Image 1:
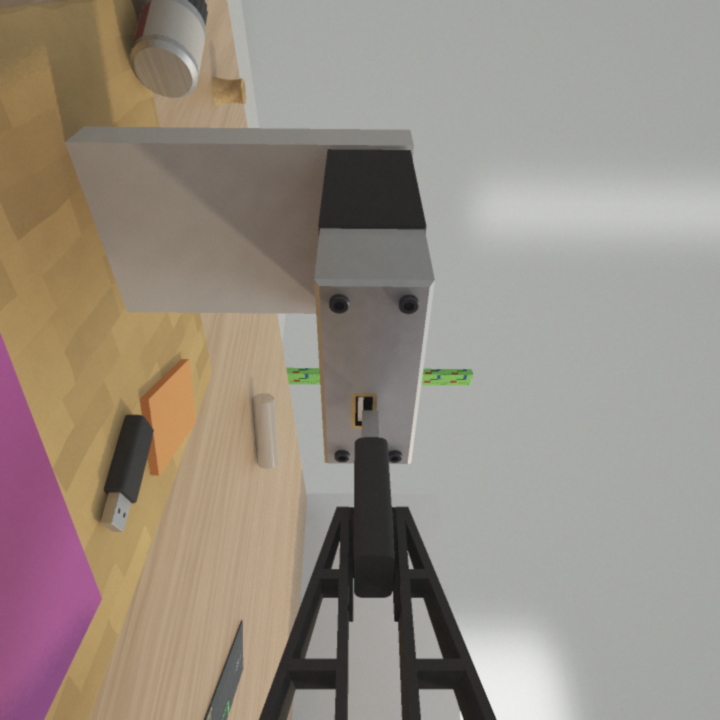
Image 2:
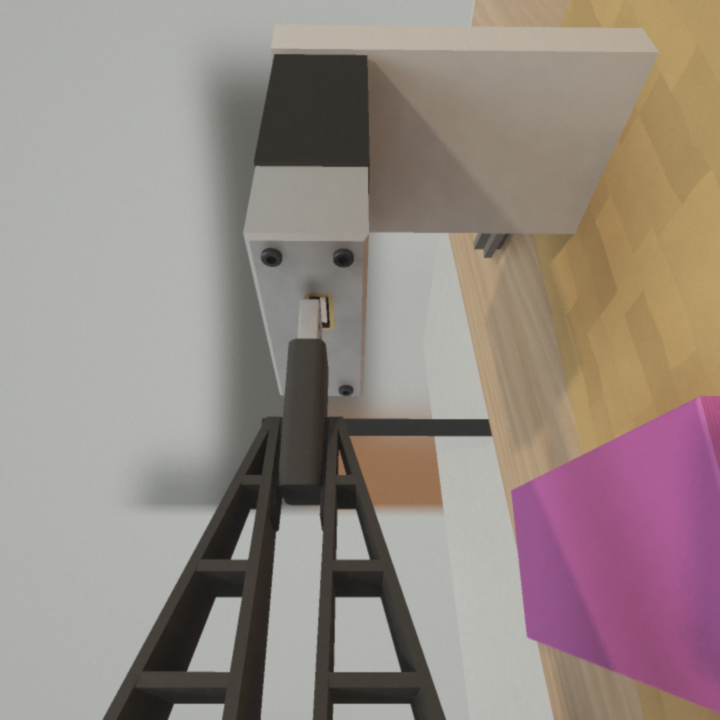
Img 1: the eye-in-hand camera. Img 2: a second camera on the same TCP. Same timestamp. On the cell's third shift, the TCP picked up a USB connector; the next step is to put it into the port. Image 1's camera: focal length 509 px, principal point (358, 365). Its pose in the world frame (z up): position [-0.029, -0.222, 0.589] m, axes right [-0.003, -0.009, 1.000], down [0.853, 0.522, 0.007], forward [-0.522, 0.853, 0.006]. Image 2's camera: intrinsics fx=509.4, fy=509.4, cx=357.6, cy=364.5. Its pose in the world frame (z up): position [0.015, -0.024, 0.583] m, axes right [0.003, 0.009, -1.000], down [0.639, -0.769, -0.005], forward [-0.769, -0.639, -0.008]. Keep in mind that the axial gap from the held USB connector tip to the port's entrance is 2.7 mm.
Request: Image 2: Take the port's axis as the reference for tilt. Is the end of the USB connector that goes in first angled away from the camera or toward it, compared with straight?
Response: toward

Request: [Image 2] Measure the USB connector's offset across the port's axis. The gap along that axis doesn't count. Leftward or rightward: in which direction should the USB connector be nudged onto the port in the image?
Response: Rightward

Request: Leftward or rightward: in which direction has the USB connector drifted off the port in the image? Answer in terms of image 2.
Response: Leftward

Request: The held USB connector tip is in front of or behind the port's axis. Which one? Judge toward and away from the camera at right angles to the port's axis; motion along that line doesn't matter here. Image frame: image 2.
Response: In front

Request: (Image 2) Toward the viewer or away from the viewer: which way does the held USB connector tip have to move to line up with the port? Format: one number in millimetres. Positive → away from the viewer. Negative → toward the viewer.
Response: 3

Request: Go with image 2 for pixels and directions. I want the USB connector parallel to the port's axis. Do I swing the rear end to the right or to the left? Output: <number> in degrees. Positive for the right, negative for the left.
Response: -1

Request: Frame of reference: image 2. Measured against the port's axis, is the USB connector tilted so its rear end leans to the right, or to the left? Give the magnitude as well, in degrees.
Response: Right, 1 degree
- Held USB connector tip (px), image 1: (369, 425)
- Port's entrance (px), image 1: (363, 411)
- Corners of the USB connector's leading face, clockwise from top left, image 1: (361, 409), (378, 409), (377, 441), (361, 441)
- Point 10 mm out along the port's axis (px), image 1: (364, 440)
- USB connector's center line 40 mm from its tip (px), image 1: (373, 557)
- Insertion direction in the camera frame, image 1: [0.00, -0.68, 0.74]
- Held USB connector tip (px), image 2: (311, 313)
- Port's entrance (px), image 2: (319, 312)
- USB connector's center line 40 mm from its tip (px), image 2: (303, 473)
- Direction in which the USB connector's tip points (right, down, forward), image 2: [0.00, -0.87, 0.49]
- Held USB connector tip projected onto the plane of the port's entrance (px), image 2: (312, 305)
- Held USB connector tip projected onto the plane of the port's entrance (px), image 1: (369, 418)
